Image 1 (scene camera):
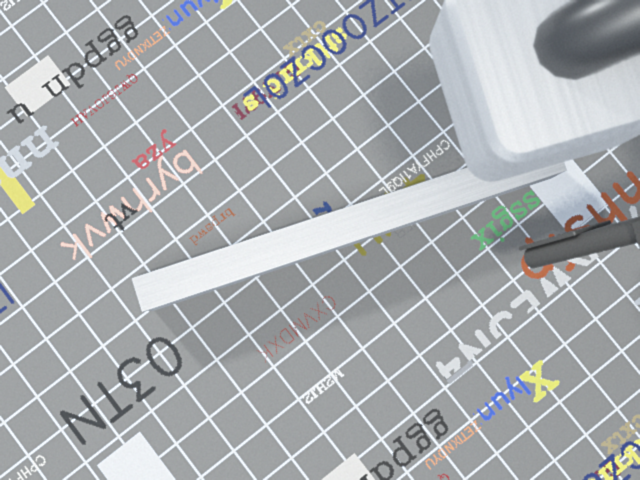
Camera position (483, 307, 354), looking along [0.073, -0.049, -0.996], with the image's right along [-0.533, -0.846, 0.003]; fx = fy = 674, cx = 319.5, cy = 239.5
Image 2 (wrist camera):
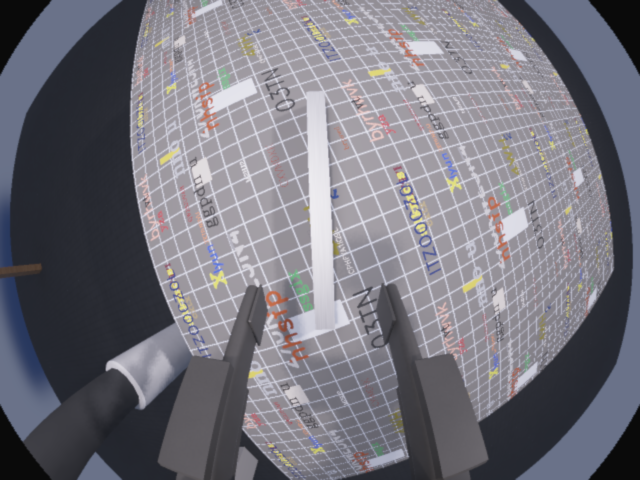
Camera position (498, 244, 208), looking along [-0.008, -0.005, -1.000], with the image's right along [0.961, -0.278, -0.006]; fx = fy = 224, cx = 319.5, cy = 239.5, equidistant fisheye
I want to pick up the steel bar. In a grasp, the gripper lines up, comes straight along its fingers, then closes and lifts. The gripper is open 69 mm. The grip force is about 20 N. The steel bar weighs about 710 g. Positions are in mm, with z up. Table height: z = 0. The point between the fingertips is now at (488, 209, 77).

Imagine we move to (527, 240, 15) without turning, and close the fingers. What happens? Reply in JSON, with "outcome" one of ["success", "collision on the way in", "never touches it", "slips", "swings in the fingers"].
{"outcome": "collision on the way in"}
